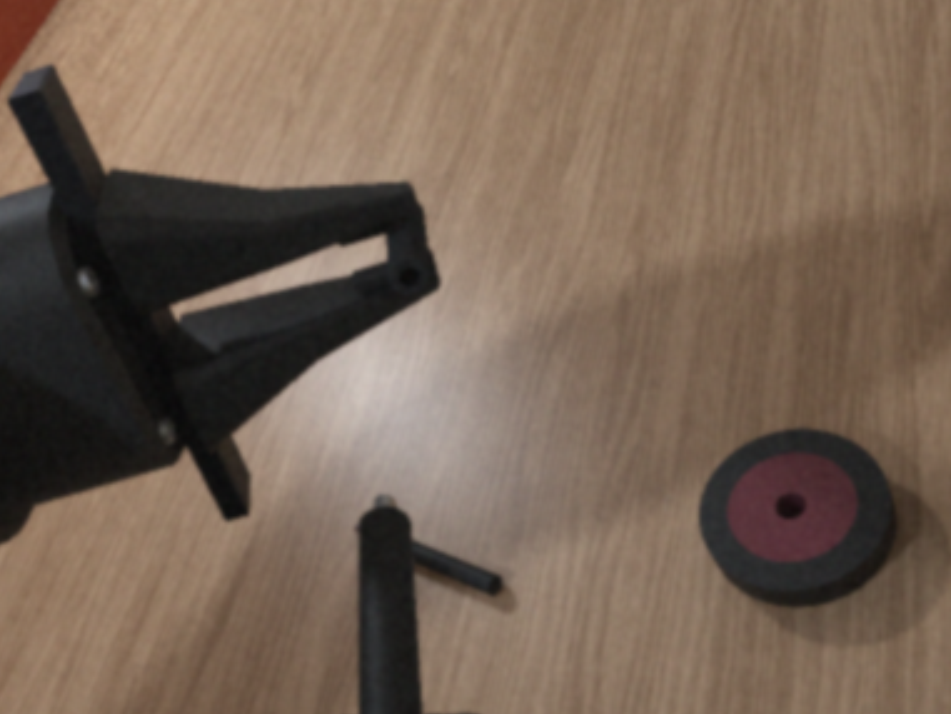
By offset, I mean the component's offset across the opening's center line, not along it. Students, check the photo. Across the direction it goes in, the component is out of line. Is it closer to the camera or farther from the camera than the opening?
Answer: Farther
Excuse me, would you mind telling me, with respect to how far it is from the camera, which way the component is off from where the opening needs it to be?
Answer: Too far from the camera
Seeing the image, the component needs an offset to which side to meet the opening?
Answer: The right
